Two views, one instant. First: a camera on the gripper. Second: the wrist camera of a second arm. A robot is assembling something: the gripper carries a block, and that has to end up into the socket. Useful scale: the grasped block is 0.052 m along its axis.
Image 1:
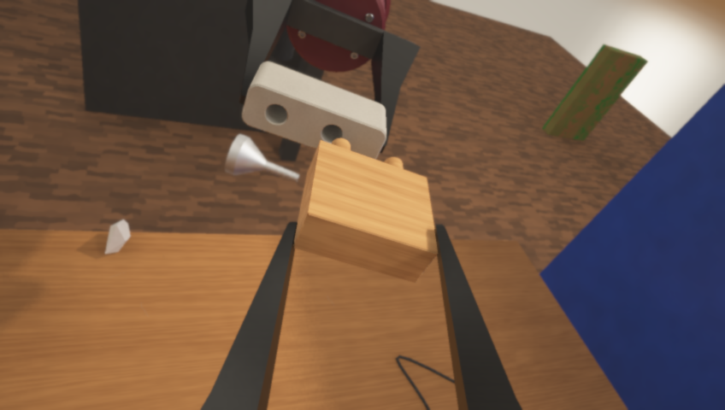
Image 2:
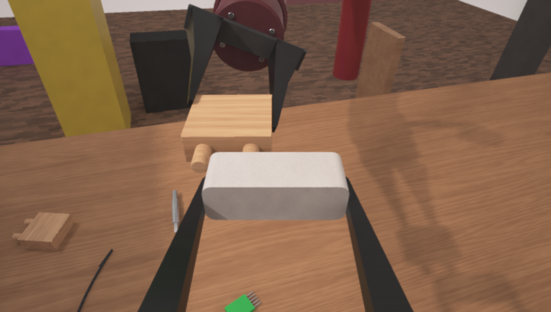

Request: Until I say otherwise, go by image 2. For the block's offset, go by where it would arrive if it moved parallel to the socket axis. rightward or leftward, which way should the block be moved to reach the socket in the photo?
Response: rightward

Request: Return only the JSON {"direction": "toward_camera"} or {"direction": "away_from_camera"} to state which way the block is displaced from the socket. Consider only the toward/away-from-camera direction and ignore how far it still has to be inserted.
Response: {"direction": "away_from_camera"}

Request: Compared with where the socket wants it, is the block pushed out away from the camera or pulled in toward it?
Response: Pushed out

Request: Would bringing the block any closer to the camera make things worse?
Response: No
